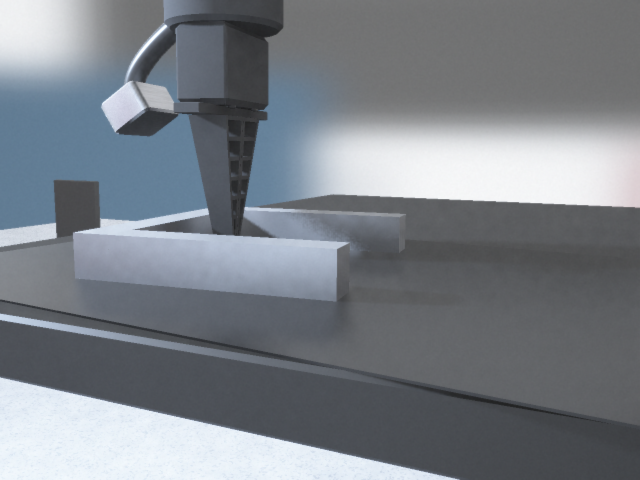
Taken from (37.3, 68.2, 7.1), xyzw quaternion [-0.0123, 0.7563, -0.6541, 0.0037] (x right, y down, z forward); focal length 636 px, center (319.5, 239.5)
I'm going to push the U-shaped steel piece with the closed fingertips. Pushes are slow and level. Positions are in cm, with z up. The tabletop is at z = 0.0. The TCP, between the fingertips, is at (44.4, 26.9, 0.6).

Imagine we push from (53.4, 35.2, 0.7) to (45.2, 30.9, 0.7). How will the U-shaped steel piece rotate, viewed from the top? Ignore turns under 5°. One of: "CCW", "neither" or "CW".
CCW
